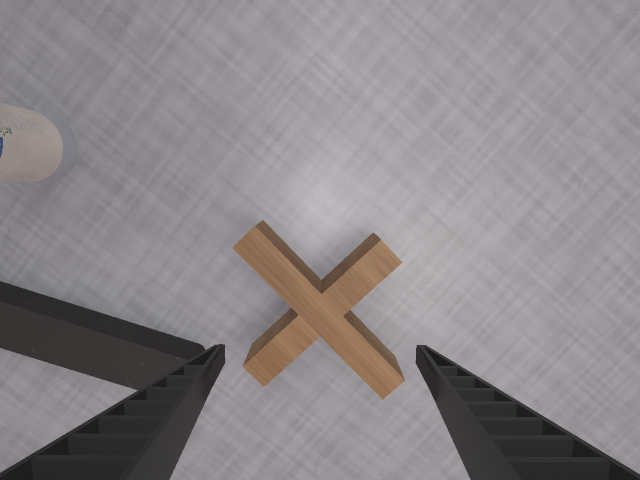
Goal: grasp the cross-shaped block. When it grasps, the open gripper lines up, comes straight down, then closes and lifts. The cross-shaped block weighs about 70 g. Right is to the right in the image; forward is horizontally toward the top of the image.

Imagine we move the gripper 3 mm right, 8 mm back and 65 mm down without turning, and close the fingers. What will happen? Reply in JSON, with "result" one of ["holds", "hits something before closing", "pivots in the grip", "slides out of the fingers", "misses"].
{"result": "misses"}

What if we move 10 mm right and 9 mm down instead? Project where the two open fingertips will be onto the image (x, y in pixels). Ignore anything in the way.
(253, 344) and (434, 344)

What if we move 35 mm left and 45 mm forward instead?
(124, 236) and (323, 237)
